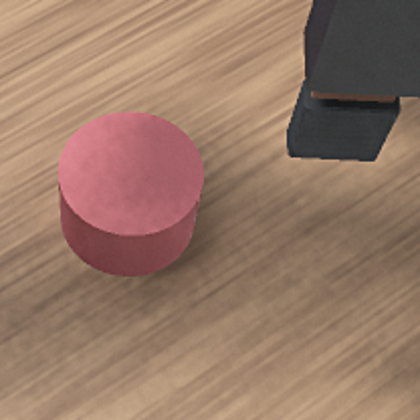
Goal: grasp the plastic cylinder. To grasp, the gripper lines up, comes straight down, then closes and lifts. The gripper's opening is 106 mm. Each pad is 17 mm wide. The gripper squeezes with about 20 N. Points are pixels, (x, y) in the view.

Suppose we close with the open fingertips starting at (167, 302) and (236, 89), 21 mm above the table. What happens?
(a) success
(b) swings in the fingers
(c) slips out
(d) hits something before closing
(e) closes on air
c
